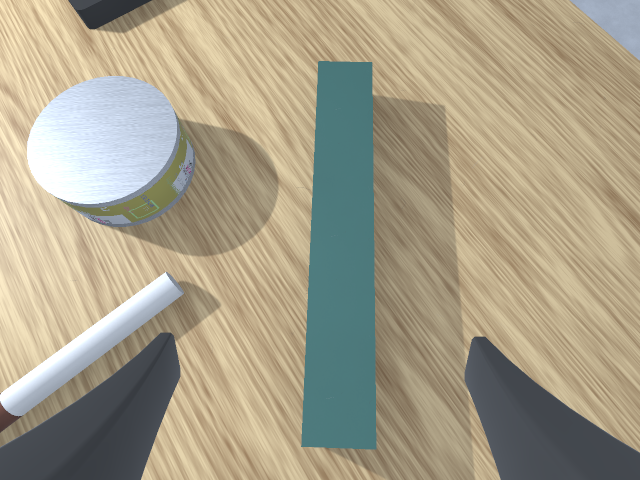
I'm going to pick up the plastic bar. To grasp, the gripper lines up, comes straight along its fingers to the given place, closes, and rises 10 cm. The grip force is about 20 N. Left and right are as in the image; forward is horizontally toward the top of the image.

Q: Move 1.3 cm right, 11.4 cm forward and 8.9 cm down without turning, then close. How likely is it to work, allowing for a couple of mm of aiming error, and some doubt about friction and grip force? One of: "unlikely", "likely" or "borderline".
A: unlikely

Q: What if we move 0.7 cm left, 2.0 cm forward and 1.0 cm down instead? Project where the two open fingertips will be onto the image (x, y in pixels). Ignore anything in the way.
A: (172, 284) and (422, 286)

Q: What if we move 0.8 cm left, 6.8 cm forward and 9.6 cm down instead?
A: (238, 231) and (375, 233)

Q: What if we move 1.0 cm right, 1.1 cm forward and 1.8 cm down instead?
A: (234, 318) and (475, 321)

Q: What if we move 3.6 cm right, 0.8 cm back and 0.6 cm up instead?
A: (319, 386) and (638, 390)
